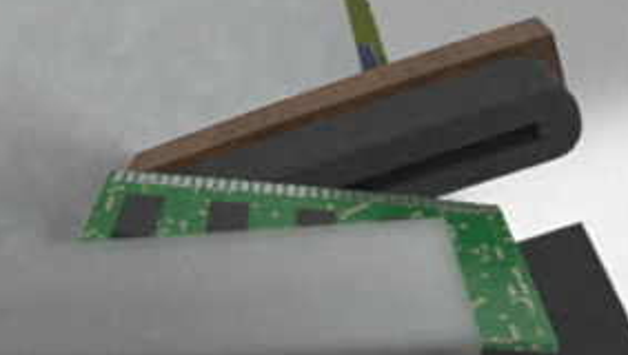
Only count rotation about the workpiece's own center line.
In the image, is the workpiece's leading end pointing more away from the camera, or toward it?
away
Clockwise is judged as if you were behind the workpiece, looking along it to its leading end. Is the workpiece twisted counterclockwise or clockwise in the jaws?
clockwise
